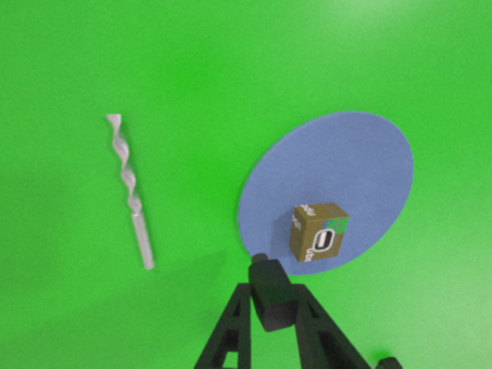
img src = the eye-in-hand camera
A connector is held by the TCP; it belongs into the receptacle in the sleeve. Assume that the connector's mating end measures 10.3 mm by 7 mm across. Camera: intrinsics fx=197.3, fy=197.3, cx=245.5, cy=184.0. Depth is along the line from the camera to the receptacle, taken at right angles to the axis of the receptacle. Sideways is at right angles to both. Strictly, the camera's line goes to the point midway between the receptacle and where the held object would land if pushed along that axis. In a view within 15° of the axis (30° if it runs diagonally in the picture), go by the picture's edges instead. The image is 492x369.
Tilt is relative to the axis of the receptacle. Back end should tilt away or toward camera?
away
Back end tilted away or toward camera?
toward
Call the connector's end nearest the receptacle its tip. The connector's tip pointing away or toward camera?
away
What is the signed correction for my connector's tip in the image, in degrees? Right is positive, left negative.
4.0°
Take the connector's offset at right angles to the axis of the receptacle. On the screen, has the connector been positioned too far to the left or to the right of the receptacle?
It has been positioned too far to the left.
